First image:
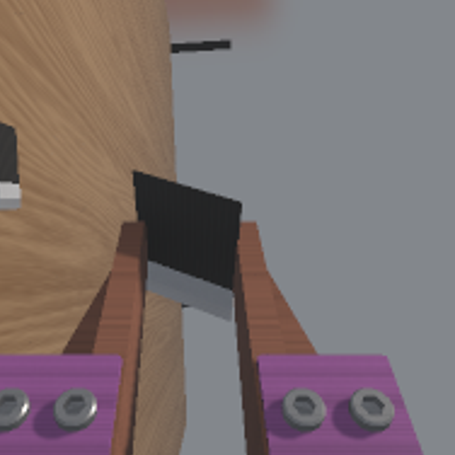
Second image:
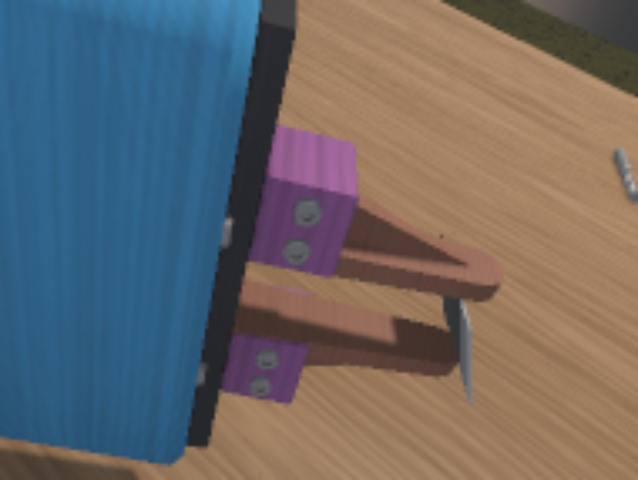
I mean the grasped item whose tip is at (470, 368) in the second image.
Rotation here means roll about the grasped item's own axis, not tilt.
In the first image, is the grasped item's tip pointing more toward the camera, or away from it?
Away
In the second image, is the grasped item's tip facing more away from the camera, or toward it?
Toward
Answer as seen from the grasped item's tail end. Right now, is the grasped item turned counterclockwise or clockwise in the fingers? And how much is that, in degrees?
25.2 deg clockwise
